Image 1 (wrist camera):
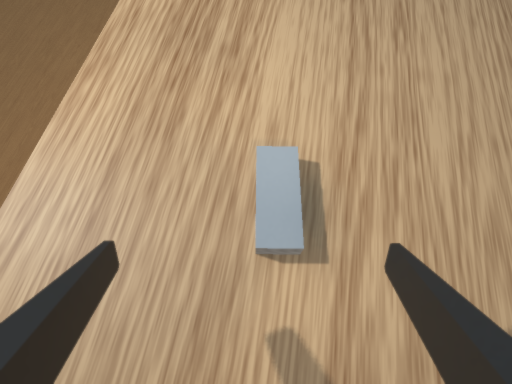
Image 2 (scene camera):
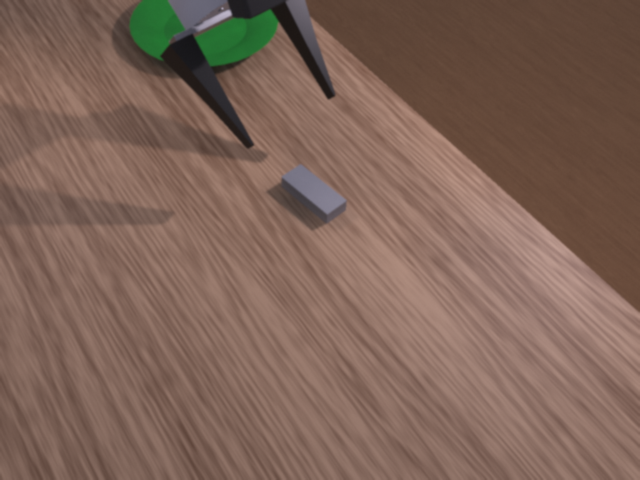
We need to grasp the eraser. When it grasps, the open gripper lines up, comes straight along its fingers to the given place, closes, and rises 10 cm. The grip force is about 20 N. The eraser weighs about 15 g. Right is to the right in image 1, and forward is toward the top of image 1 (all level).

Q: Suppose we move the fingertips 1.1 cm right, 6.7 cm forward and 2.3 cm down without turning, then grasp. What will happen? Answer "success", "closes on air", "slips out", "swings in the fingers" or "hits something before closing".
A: closes on air

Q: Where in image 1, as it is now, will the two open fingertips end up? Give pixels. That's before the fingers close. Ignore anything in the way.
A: [183, 133] and [366, 135]

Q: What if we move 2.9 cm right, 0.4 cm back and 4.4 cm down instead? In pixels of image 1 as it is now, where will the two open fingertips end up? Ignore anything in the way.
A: [213, 282] and [409, 284]

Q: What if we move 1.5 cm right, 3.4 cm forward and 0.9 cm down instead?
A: [176, 178] and [398, 181]

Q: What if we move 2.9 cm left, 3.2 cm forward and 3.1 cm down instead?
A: [97, 202] and [290, 204]
